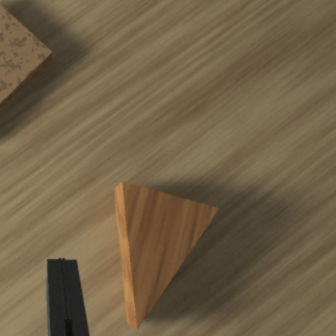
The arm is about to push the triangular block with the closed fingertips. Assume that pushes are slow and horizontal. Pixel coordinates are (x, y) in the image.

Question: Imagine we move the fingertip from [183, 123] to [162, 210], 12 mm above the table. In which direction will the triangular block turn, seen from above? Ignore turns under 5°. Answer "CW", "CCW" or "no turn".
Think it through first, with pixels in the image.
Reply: In the image, it goes mostly down.
The center of mass is at [153, 239].
The push's line passes through the center of mass.
Pushing down, through the center of mass, slides it with almost no turn.
Answer: no turn
